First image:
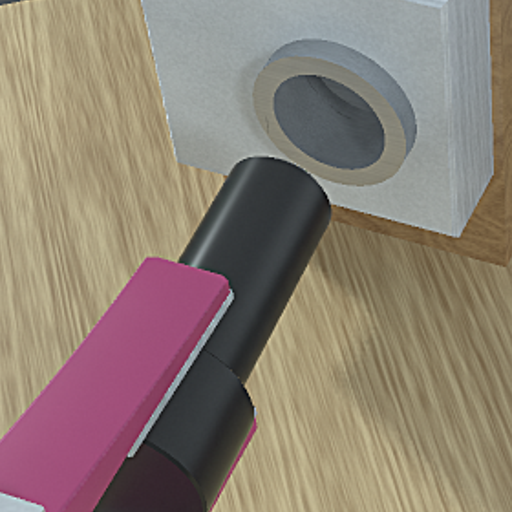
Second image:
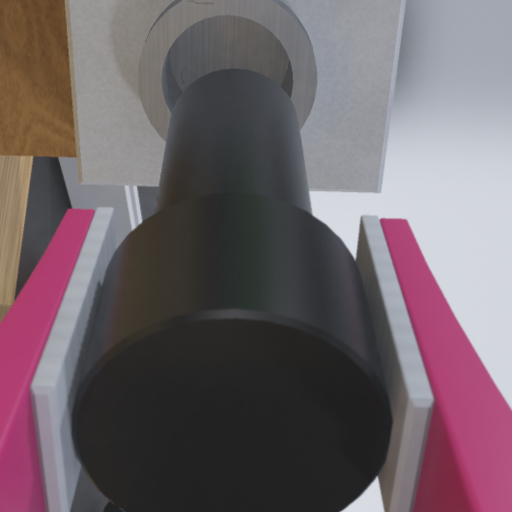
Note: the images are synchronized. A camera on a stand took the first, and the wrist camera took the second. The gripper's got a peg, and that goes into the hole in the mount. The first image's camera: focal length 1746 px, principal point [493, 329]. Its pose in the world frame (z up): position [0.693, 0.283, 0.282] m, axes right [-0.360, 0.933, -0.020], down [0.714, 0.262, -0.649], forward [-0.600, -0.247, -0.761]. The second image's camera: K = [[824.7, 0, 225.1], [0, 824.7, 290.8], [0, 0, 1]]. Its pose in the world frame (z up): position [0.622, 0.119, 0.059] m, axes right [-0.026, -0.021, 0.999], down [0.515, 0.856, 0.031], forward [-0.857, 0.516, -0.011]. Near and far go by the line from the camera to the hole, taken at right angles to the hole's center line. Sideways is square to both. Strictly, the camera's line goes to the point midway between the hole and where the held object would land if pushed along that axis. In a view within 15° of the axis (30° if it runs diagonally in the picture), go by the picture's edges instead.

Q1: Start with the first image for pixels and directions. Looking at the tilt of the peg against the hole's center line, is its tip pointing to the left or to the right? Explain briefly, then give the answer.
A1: Tip at [282, 192]
50 mm back along its center line: [168, 399]
If it were straight, that would be at [150, 396]
The difference has a component of 15.9 px to the right
At about 6.19 px/mm, that's 15.9 / 6.19 = 2.6 mm
Its rear end leans asin(2.6 / 50) = 3° that way, so its tip points to the left
Answer: left

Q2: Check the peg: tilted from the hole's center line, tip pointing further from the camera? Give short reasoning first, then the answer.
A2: If it were straight, the peg would be seen about 53° from end-on
It's seen about 50° from end-on
Its rear end leans 53 - 50 = 3° nearer to the camera, so its tip points further from the camera
Answer: yes

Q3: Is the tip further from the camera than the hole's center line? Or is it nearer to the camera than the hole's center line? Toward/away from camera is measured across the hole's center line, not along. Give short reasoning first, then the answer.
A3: The first image: tip at [282, 192], hole at [328, 123]
The second image: tip at [234, 127], hole at [227, 82]
Let g be the gap along the axis, d the offset away from the first image's camera, and s the offset to the right in the first image
s ≈ -0.1 mm
In the first image it looks 15.0 mm out along the axis: 0.77 g + 0.64 d = 15.0
In the second image it looks 1.6 mm across the axis (right is positive): -0.91 d - 0.42 s = 1.6
Solving: g = 20.9 mm, d = -1.7 mm
Answer: nearer

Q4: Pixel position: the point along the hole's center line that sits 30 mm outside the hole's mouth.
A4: [258, 231]

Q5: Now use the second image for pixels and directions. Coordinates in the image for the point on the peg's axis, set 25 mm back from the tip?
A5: [233, 206]

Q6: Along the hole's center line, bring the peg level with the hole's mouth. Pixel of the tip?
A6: [236, 86]

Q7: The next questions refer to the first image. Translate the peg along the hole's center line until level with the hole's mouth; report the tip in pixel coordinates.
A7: [331, 117]

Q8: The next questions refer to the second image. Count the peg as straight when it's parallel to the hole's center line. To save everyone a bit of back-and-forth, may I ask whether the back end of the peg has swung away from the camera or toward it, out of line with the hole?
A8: Away

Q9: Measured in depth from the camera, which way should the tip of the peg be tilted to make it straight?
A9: Away from the camera
